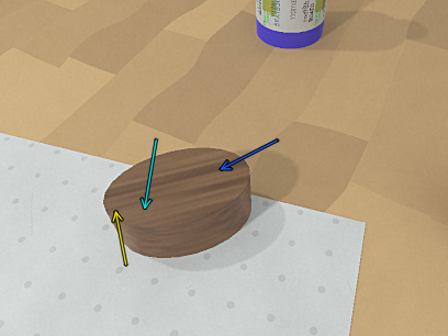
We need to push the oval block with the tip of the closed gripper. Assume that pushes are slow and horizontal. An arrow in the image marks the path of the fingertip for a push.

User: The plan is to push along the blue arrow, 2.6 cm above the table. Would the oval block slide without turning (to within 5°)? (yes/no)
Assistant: yes
